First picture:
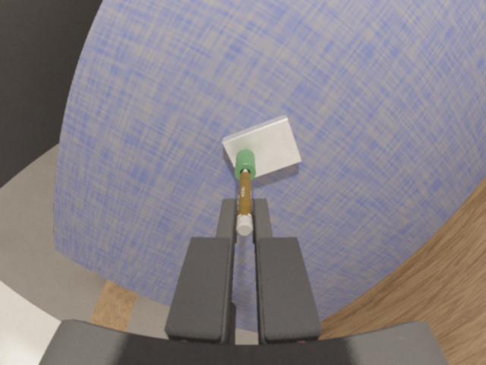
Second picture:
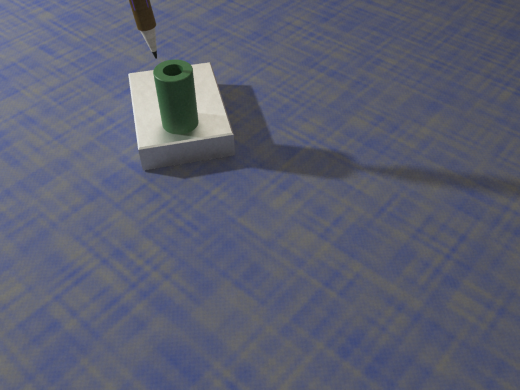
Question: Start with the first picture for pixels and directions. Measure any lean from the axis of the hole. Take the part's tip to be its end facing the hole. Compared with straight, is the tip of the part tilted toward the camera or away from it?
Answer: The tip is tilted 6.8° away from the camera.

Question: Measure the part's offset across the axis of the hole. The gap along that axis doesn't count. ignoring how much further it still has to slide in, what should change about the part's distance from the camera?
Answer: make it farther

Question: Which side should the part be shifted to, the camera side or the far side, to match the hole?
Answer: The far side, 8.8 mm.
